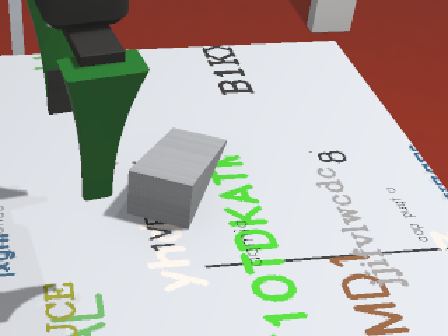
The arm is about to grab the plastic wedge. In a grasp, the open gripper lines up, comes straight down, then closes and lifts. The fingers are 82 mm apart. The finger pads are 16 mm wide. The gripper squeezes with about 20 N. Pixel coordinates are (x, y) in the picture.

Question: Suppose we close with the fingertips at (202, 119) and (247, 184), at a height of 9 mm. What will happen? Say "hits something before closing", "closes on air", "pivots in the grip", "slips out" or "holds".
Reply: slips out
